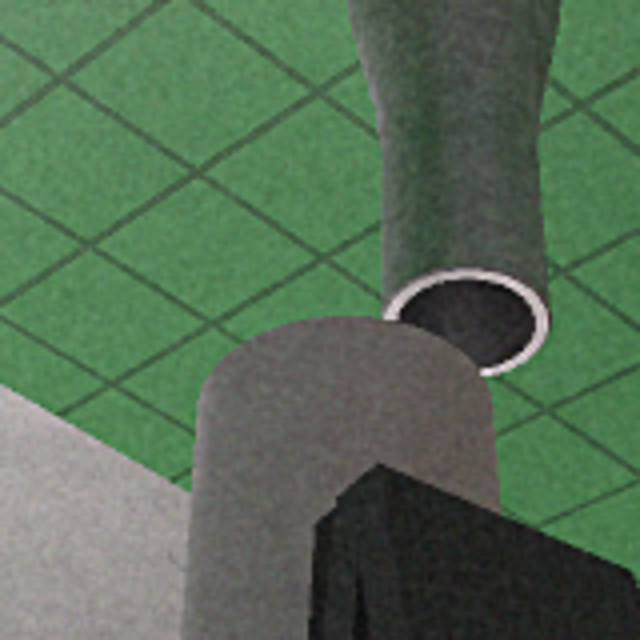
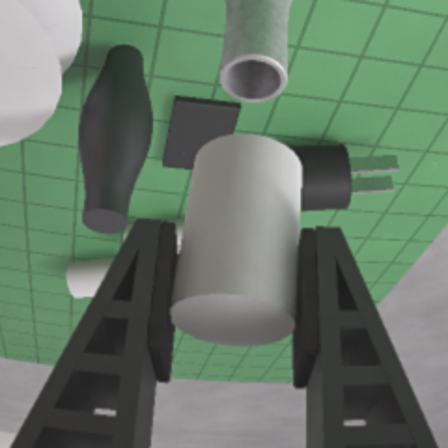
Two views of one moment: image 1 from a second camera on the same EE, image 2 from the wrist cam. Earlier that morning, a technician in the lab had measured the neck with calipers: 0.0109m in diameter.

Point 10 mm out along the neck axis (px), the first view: [470, 454]

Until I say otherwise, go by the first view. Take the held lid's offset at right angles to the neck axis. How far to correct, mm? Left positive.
-7.3 mm

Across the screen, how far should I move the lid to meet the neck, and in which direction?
7.3 mm to the right
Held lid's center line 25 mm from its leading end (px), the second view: [233, 308]
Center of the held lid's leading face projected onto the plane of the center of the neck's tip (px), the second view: [251, 117]
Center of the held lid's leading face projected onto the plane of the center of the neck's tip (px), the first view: [349, 272]

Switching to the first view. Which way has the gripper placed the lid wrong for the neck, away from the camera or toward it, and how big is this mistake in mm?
Toward the camera, 5.1 mm.
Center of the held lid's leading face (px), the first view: [345, 412]
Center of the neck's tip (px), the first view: [466, 325]
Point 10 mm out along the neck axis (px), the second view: [250, 126]
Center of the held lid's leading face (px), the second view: [248, 167]
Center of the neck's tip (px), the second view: [253, 80]

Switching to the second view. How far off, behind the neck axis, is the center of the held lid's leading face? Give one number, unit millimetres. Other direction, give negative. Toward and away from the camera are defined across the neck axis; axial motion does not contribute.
+8.9

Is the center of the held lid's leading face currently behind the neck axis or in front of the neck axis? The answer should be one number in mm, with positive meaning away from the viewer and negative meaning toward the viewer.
+8.9

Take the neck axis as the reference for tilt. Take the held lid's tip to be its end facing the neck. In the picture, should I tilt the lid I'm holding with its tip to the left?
Yes

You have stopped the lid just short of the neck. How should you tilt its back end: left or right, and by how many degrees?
Right, 2°
